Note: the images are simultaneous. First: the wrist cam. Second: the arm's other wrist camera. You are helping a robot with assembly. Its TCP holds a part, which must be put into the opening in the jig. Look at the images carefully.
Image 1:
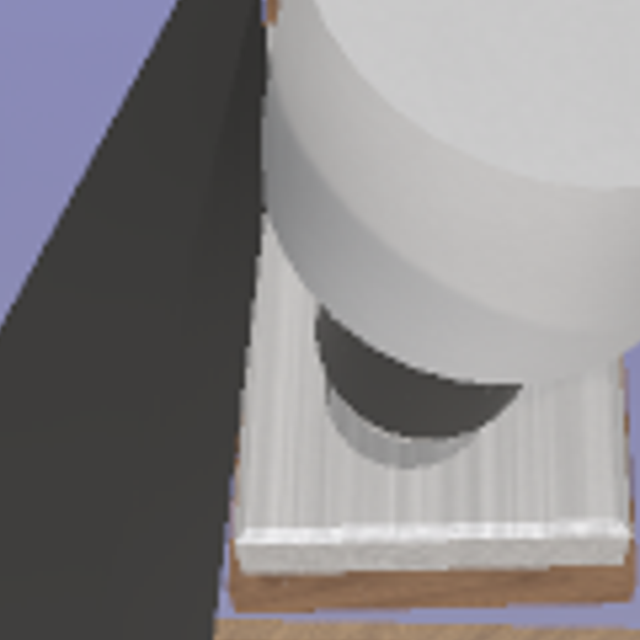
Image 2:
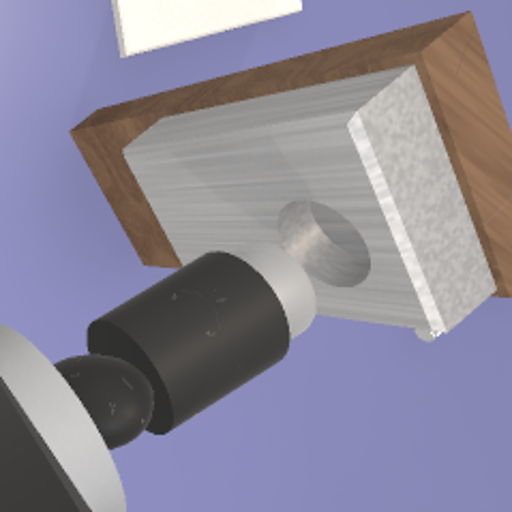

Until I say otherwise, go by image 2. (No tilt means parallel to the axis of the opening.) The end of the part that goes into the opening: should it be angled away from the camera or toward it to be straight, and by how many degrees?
Toward the camera, 4°
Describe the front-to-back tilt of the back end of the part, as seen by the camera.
Leaning toward the camera
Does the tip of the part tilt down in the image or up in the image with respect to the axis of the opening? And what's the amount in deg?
Down, 7 degrees
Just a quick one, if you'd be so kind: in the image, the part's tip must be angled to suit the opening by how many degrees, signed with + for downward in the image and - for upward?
-7°
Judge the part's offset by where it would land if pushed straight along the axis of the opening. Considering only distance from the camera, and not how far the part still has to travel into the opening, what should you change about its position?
Move it farther from the camera
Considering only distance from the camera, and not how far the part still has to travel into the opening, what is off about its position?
It is too close to the camera
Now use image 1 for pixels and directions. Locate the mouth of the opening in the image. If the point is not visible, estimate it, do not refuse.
[410, 381]
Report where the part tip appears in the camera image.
[415, 357]
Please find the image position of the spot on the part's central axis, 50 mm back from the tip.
[516, 95]
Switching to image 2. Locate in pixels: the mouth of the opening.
[321, 244]
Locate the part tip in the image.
[275, 286]
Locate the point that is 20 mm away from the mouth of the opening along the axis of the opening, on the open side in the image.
[225, 325]
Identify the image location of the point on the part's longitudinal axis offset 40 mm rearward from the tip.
[55, 422]
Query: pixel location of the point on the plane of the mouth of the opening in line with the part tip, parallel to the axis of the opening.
[329, 241]
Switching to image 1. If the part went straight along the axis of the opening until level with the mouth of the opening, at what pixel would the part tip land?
[416, 399]
